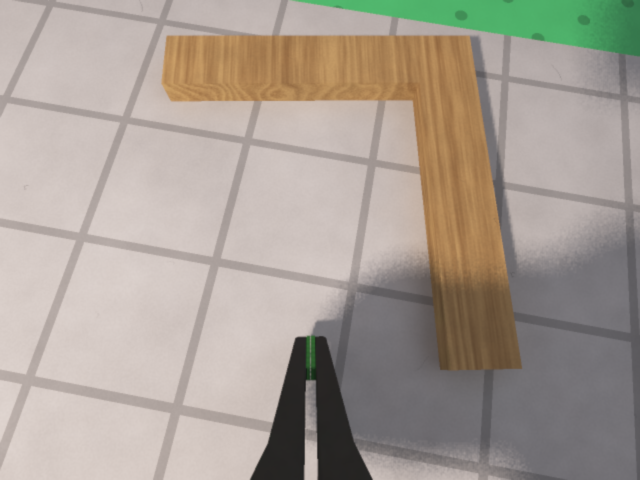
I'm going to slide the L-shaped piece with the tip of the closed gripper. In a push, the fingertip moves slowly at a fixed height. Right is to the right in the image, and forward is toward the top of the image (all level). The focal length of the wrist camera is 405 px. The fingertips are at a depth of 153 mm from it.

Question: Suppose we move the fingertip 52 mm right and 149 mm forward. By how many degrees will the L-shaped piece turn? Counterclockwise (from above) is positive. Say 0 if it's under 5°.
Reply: 0

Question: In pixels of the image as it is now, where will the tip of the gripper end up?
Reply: (418, 27)

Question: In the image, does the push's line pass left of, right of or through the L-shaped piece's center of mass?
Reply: Through it
